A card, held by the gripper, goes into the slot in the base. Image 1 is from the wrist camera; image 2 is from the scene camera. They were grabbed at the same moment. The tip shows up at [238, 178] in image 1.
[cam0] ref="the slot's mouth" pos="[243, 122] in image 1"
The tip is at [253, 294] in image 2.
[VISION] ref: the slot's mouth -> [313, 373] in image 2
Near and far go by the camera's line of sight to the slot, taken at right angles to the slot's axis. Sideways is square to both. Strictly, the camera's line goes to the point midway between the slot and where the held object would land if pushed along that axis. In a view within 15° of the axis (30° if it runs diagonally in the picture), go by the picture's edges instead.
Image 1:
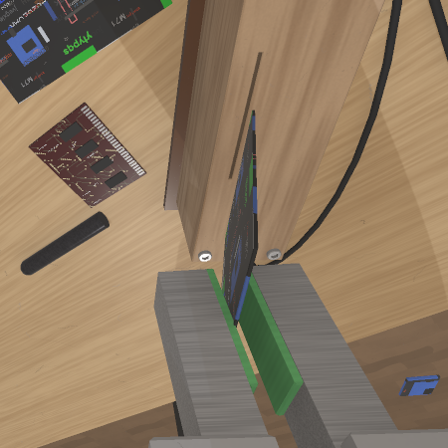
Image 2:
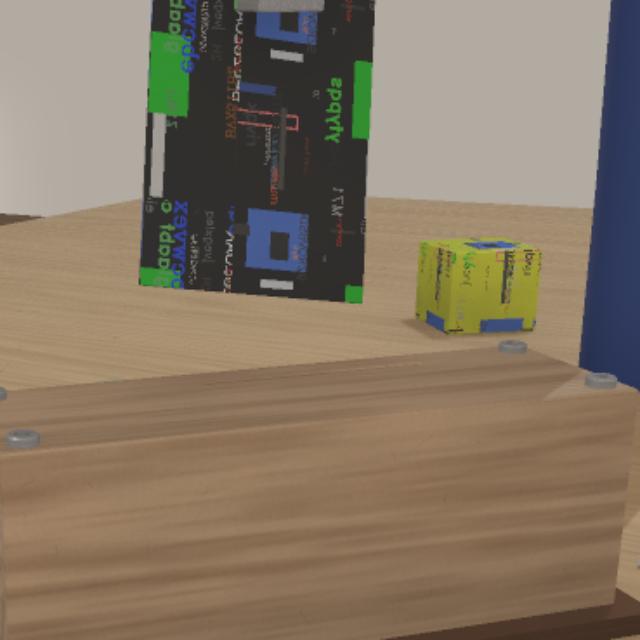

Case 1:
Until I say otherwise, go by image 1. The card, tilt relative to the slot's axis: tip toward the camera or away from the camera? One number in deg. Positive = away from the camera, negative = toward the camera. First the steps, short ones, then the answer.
Tip at [238, 178]
50 mm back along its center line: [235, 252]
If it were straight, that would be at [281, 274]
The difference has a component of 29.5 px toward the camera
At about 2.19 px/mm, that's 29.5 / 2.19 = 13.5 mm
Its rear end leans asin(13.5 / 50) = 16° that way, so its tip points away from the camera
=> 16
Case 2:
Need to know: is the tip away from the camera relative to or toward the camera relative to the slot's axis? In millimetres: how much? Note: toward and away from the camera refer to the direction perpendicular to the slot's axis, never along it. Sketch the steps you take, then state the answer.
Image 1: tip at [238, 178], slot at [243, 122]
Image 2: tip at [253, 294], slot at [313, 373]
Let g be the gap along the axis, d the offset away from image 1's camera, and s the offset to the right in image 1
s ≈ -10.3 mm
In image 1 it looks 18.1 mm out along the axis: 0.57 g + 0.82 d + 0.04 s = 18.1
In image 2 it looks 17.3 mm out along the axis: 0.97 g - 0.21 d - 0.14 s = 17.3
Solving: g = 18.5 mm, d = 9.7 mm
=> away, 9.7 mm
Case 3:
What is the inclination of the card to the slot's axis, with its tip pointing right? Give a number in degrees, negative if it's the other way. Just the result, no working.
10
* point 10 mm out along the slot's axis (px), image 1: [251, 135]
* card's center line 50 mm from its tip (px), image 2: [263, 75]
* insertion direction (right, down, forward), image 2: [0.02, 0.96, 0.29]
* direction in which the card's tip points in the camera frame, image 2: [-0.05, 1.00, -0.02]
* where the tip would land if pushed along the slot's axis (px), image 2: [251, 374]
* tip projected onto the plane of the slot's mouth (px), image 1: [227, 152]
